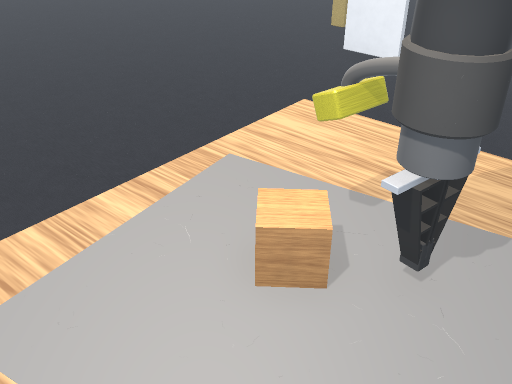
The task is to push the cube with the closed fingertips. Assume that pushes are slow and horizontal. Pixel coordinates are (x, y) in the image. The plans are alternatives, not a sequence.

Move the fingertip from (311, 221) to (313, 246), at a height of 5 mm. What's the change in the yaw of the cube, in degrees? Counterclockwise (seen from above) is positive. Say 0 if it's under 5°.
-22

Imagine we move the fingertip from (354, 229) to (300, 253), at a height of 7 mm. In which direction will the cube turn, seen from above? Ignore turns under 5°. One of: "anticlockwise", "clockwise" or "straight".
anticlockwise

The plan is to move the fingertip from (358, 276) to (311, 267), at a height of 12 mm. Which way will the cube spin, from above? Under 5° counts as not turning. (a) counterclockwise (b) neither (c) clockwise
c

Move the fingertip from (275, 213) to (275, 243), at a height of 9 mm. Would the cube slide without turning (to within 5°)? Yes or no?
No
